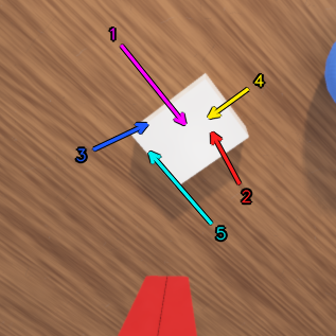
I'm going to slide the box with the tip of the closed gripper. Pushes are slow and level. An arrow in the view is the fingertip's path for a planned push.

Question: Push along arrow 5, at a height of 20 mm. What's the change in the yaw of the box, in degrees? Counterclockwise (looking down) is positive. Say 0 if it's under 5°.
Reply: -36
